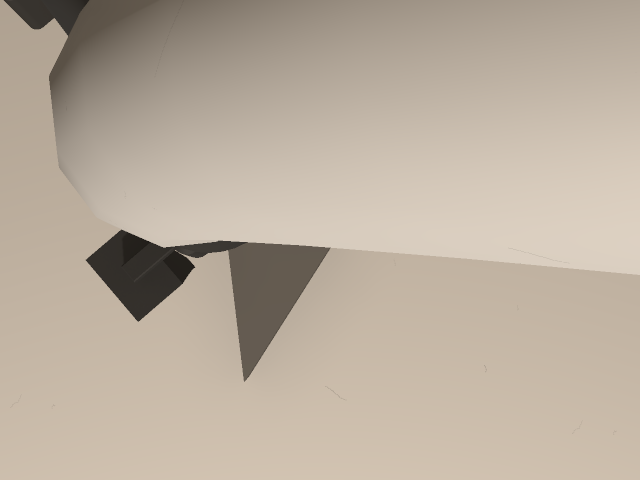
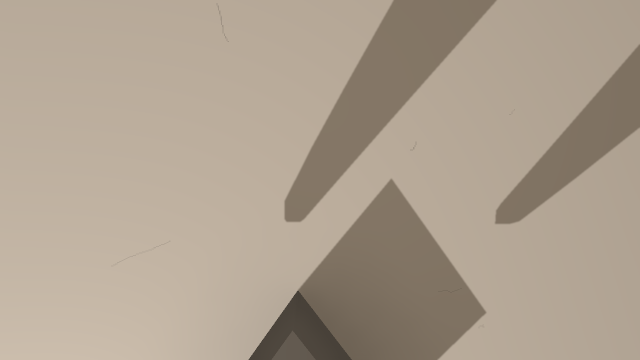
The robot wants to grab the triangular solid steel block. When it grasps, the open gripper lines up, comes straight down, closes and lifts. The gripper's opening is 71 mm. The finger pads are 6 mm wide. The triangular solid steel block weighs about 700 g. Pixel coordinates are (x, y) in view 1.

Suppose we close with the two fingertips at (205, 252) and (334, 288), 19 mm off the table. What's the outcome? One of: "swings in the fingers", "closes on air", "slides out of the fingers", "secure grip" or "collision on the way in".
secure grip
